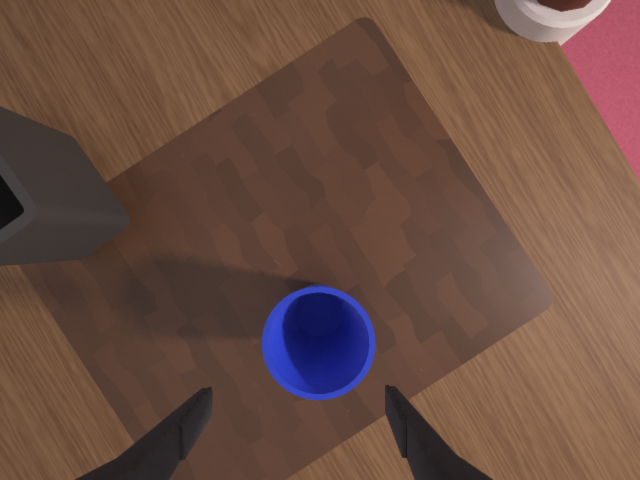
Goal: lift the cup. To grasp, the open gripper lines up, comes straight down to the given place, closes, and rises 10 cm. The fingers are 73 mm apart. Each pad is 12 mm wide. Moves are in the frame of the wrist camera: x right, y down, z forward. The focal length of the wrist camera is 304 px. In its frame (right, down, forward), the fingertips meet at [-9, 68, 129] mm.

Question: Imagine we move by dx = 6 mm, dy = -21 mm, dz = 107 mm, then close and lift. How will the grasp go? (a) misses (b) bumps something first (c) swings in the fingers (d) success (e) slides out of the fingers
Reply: d
